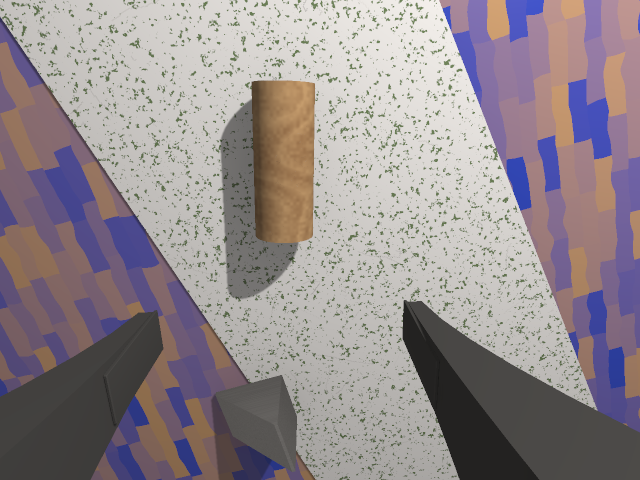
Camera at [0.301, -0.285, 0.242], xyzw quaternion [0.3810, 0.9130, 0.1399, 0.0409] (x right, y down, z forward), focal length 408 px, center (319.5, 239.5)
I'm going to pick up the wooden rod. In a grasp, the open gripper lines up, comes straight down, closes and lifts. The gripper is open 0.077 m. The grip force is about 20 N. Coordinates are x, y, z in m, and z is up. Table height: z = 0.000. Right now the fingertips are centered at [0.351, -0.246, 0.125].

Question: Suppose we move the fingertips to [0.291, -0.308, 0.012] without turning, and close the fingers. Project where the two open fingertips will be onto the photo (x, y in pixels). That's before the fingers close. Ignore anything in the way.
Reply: [214, 71] and [361, 67]

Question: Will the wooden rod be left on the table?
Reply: Yes.

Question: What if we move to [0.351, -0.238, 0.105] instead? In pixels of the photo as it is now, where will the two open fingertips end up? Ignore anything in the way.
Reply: [196, 315] and [404, 307]

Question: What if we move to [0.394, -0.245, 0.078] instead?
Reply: [136, 340] and [309, 333]

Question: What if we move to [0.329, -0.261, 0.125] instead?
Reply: [168, 248] and [425, 239]

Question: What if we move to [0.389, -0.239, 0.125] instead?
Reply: [106, 414] and [334, 404]

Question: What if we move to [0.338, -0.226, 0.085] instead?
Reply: [252, 290] and [435, 282]

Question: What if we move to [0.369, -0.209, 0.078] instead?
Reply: [235, 354] and [404, 347]

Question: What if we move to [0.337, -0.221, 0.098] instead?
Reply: [259, 311] and [457, 303]

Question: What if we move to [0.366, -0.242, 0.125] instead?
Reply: [142, 367] and [378, 357]
